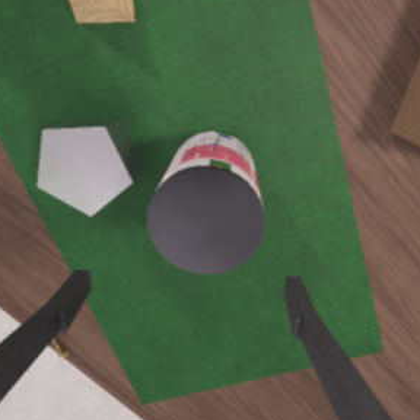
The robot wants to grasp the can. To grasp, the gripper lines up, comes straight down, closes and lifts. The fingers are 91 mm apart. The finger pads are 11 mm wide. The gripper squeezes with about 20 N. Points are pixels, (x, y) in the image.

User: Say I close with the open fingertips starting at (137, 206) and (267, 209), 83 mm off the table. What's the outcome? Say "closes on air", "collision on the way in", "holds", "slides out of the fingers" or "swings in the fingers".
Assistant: holds
